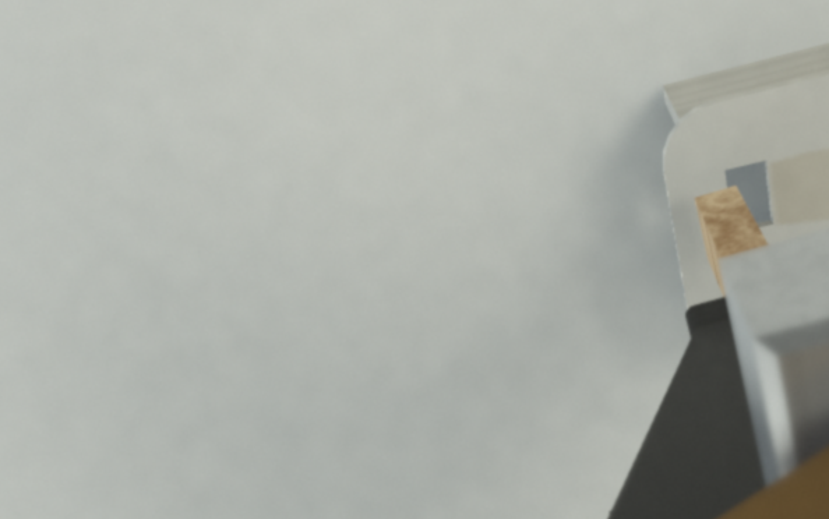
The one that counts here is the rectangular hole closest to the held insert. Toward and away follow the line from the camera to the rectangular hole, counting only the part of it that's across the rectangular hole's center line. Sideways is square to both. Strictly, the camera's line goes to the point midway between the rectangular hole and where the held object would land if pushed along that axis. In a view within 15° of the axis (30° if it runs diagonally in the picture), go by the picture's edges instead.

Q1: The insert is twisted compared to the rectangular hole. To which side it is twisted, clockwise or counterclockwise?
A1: Counterclockwise
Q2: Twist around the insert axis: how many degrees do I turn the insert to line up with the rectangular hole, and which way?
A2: 3.3°, clockwise
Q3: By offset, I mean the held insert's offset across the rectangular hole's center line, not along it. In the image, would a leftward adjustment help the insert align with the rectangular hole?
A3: No
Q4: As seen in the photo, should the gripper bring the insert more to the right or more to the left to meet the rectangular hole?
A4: It should bring it more to the right.
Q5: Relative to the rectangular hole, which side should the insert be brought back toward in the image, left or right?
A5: Right
